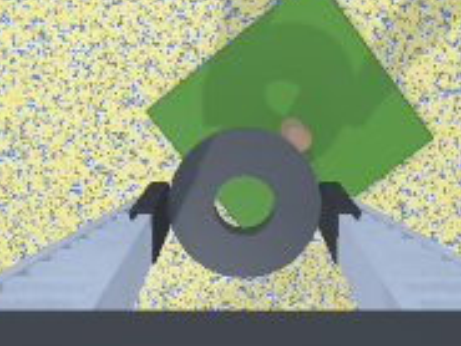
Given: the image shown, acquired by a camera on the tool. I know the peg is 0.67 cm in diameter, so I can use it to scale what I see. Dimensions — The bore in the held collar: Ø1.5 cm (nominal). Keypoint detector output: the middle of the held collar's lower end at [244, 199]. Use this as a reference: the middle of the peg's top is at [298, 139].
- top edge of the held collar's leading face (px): [244, 126]
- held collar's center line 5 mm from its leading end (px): [244, 203]
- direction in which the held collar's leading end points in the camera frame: [0.00, -0.24, 0.97]
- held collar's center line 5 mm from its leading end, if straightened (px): [244, 203]
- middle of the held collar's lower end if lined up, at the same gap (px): [301, 142]
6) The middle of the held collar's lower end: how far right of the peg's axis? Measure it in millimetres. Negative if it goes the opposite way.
-14.1
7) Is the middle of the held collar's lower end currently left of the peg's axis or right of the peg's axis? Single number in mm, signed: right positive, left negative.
-14.1
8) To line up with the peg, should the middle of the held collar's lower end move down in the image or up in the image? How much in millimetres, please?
up, 14.4 mm
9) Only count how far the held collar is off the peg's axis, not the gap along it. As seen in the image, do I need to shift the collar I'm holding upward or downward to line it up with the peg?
upward
